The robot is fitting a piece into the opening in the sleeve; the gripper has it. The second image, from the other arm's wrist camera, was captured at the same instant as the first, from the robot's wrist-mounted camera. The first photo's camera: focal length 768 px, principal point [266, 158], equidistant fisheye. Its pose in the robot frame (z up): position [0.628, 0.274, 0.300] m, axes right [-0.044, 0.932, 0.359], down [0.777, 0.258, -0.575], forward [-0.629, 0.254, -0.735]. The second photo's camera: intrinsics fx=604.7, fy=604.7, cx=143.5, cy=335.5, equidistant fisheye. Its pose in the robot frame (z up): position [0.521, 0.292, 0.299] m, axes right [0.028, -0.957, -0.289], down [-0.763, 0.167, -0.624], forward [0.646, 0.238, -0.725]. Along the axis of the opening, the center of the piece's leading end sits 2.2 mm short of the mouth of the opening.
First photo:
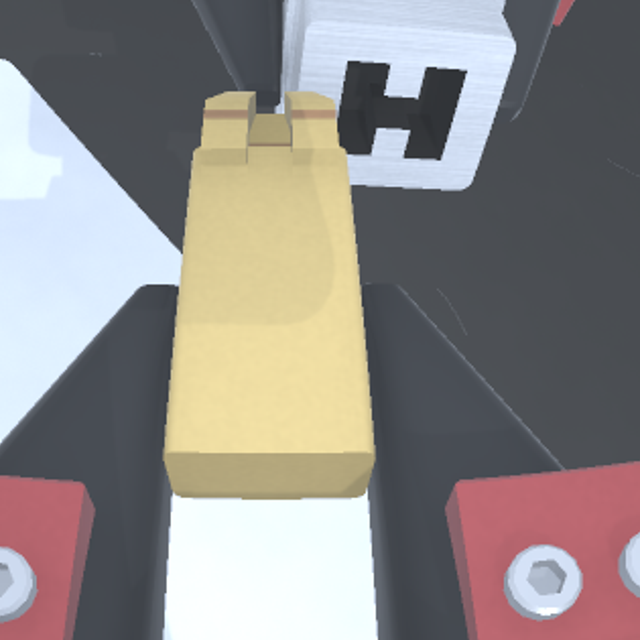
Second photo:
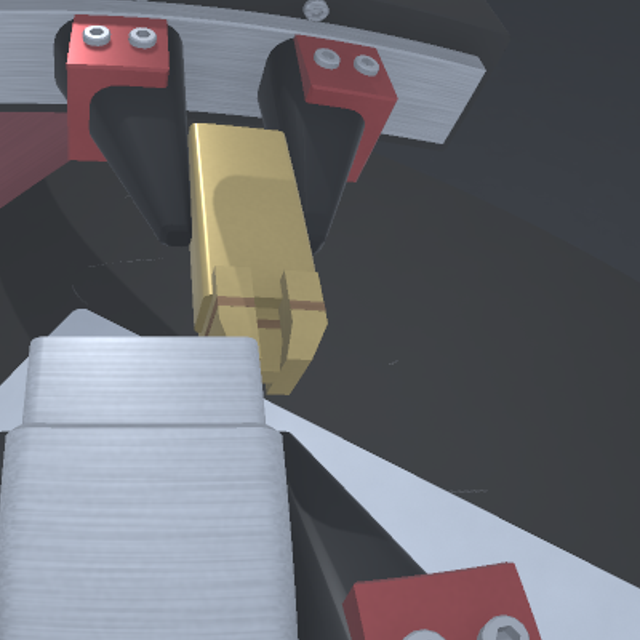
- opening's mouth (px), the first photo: [397, 113]
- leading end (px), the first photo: [270, 124]
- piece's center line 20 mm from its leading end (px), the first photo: [269, 251]
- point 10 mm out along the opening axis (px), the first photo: [408, 168]
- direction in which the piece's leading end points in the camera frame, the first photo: [0.00, -0.67, 0.74]
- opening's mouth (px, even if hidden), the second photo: [144, 389]
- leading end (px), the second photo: [264, 377]
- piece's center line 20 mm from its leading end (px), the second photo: [249, 257]
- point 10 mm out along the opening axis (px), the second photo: [144, 321]
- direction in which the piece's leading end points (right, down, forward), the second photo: [0.00, 0.85, -0.52]
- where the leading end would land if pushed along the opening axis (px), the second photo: [265, 392]
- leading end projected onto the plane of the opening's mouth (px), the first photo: [270, 112]
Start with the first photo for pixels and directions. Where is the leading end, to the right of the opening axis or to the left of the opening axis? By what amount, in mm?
left, 15.6 mm
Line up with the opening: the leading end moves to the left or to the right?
right
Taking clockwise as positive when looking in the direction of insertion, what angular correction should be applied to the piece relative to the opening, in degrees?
5°
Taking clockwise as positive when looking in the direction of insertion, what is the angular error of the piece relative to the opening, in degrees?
-5°
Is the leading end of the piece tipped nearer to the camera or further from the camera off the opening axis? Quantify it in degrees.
0 degrees
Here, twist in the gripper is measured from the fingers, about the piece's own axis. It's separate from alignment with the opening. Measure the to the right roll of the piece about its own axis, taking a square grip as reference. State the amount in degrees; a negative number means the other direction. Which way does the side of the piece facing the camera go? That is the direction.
0
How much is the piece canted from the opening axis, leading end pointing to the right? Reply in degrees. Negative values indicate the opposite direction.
0
